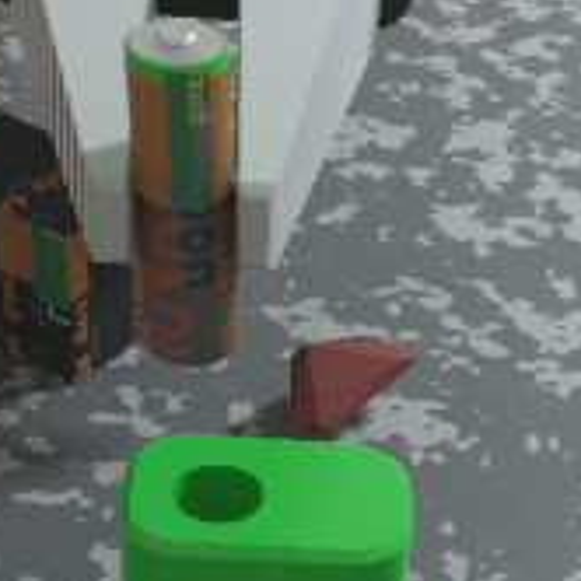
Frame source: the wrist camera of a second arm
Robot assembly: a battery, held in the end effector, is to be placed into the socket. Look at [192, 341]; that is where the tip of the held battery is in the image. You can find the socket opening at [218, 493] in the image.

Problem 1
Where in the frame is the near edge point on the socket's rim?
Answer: [218, 523]
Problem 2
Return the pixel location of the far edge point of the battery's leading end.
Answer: [192, 315]
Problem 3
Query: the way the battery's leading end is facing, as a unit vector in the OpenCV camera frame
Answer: [-0.08, 0.71, 0.70]
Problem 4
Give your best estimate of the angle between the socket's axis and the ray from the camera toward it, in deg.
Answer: 50
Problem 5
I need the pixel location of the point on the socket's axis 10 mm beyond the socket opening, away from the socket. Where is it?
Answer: [218, 446]
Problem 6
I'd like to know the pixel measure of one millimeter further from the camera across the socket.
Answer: 3.8
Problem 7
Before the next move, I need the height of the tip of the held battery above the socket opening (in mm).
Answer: 28.6
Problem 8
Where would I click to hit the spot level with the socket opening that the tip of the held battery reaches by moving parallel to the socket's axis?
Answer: [192, 483]
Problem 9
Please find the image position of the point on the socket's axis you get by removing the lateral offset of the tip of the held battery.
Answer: [220, 351]
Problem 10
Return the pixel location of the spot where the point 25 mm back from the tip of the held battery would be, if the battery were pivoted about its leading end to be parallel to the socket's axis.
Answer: [192, 200]
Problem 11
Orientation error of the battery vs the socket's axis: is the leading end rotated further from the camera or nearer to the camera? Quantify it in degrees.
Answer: 1° further
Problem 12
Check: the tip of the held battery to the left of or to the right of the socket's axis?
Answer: left
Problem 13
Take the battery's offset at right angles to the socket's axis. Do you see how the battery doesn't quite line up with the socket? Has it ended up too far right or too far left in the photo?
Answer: It's ended up too far left.
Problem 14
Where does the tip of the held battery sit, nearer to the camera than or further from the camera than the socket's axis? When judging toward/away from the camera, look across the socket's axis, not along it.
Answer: further
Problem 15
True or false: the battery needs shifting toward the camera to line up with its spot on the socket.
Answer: True
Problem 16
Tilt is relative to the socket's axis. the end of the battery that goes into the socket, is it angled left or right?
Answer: right
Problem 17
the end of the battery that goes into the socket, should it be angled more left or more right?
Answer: left
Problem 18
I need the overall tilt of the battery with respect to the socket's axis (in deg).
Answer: 3
